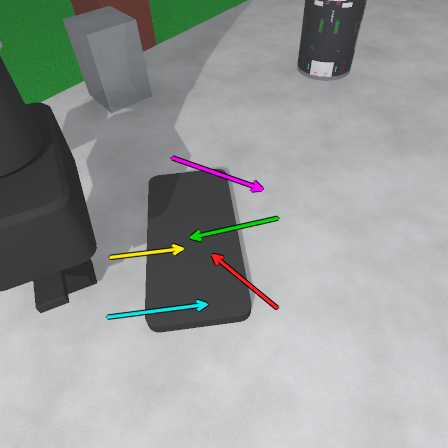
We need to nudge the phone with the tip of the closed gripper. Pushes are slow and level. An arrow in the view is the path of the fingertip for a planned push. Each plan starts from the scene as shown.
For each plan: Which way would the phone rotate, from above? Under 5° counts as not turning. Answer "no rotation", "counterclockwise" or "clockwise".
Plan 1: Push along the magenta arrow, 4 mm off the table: clockwise
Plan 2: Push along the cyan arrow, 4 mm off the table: counterclockwise
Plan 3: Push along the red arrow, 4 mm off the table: clockwise
